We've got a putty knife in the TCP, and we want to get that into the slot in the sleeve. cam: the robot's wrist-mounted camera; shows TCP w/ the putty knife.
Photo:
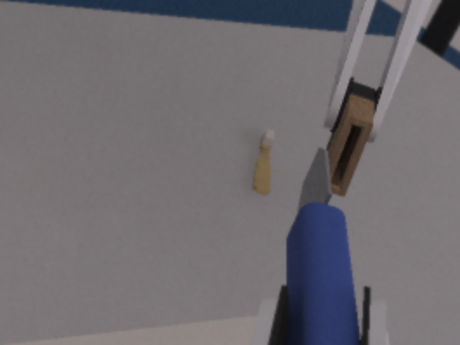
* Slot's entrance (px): (345, 157)
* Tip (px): (311, 165)
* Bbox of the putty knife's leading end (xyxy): [302, 147, 320, 183]
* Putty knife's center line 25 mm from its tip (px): (314, 214)
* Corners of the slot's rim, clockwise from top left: (352, 125), (362, 129), (339, 187), (329, 184)
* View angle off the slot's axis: 27 degrees
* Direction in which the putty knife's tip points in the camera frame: [-0.13, -0.45, 0.88]
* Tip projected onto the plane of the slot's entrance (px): (319, 131)
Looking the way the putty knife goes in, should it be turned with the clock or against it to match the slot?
Against it
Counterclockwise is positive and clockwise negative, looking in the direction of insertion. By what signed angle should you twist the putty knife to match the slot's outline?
+3°
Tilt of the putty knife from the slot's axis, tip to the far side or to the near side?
Near side
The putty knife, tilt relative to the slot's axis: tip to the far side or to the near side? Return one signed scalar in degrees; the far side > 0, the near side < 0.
-3
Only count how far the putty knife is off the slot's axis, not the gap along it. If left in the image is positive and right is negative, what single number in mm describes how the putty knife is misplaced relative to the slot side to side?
+10 mm
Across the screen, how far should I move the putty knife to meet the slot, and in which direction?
10 mm to the right
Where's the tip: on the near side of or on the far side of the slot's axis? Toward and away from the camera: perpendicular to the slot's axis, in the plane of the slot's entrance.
Near side
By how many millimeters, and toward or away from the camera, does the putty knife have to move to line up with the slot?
8 mm away from the camera.
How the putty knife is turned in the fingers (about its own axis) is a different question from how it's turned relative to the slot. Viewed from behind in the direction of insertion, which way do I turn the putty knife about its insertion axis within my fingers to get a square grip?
Anticlockwise
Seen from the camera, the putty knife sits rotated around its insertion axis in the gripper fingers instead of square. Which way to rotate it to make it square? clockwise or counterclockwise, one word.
counterclockwise
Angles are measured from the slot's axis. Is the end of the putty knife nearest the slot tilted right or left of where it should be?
left
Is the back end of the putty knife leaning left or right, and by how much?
Right, 8°
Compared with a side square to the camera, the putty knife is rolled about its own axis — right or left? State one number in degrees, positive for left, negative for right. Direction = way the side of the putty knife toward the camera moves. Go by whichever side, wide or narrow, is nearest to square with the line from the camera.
-24
